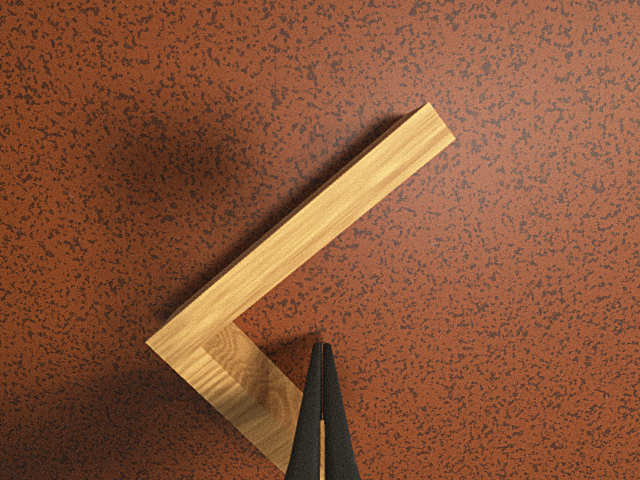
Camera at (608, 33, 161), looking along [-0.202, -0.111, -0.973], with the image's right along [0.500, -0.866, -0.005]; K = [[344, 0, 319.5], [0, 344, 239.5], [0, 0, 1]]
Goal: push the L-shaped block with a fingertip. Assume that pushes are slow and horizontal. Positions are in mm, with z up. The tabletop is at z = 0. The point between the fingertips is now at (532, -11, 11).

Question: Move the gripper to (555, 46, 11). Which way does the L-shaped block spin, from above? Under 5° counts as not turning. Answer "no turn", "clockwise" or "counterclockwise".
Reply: no turn

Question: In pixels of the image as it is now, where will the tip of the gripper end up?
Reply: (237, 249)
